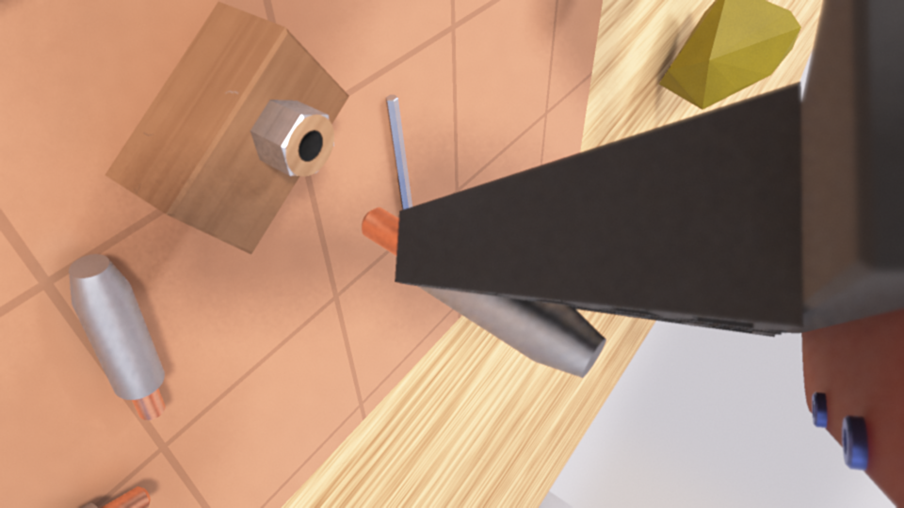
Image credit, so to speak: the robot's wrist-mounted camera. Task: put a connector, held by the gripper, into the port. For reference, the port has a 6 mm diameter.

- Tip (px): (369, 219)
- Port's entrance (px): (310, 146)
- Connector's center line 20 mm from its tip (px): (464, 278)
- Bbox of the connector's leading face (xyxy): [361, 209, 377, 229]
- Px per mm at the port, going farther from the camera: 3.9
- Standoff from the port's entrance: 17.8 mm
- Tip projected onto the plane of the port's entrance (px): (295, 180)
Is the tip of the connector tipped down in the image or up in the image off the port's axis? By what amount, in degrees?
3° up
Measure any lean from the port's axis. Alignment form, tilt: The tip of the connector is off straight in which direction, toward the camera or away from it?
The tip is off straight by 3° toward the camera.
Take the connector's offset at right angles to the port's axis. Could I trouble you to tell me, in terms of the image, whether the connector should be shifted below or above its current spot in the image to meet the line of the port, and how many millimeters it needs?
Above, 6.7 mm
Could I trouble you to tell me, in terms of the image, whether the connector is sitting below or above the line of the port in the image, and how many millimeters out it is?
Below, 6.7 mm
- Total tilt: 4°
